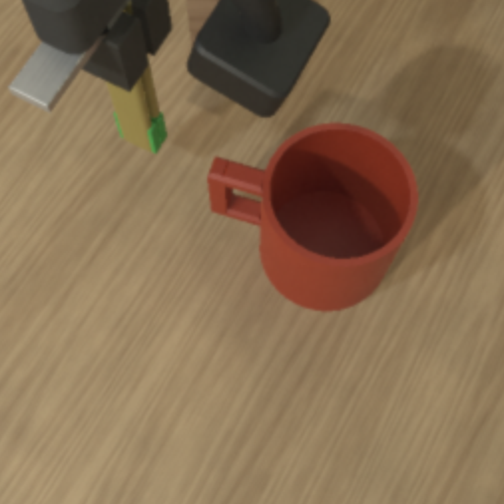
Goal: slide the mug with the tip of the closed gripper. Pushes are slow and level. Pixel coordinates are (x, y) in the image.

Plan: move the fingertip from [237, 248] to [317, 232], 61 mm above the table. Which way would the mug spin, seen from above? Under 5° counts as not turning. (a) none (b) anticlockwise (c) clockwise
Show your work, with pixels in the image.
In the image, it goes mostly right.
The center of mass is at [318, 222]. Projected to the push's height, it's at [322, 203].
The push's line passes below the center of mass.
Pushing right, below the center of mass, turns it counterclockwise.
Answer: b
